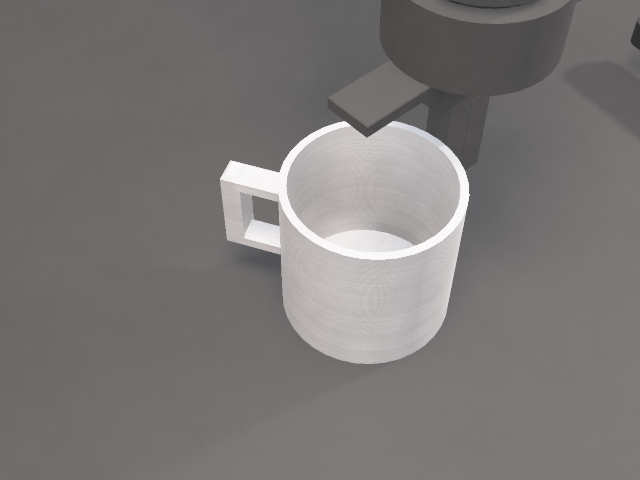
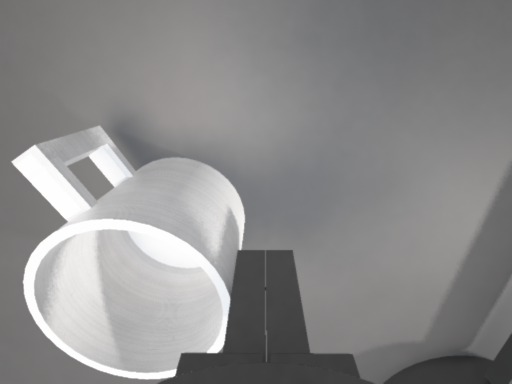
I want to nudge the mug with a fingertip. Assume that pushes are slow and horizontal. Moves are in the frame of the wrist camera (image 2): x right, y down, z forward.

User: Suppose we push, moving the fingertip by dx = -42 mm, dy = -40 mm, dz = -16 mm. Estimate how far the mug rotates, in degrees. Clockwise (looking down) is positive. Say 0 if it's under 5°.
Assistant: -41
